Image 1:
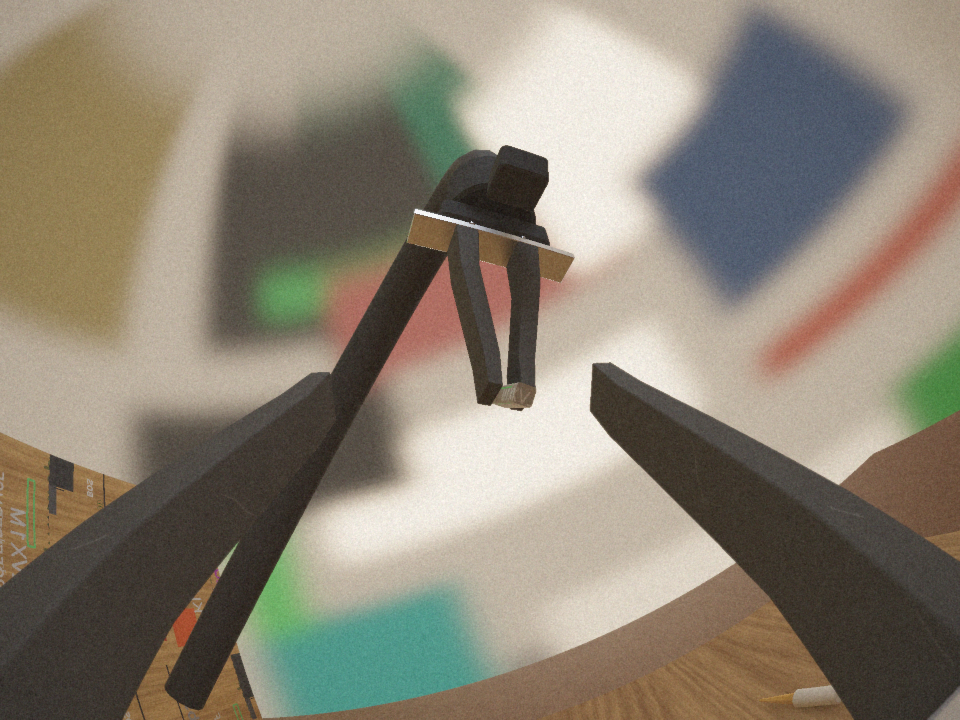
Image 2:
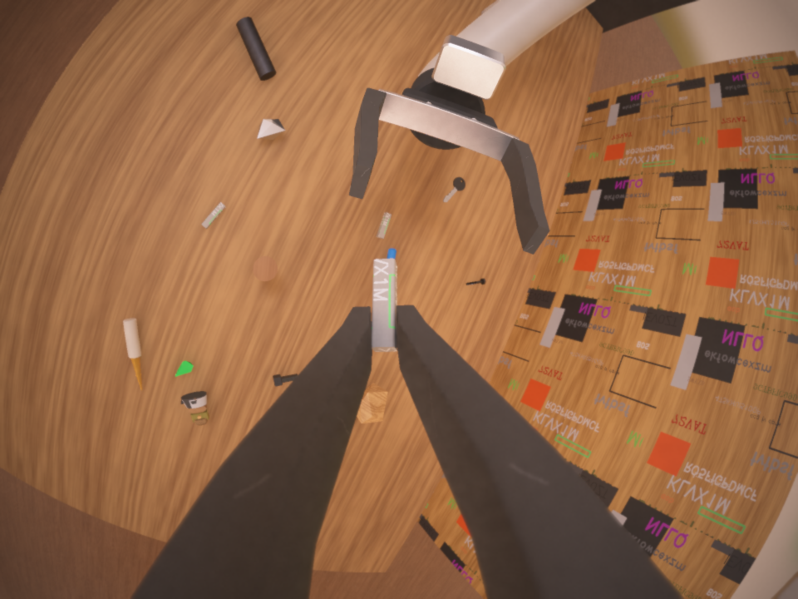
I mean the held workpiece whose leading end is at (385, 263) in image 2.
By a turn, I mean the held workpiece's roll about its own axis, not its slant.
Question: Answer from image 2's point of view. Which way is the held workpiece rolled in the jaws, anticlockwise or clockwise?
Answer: Anticlockwise
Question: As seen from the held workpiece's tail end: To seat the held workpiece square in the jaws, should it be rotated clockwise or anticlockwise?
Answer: Clockwise
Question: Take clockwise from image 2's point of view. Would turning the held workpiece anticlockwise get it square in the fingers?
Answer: No
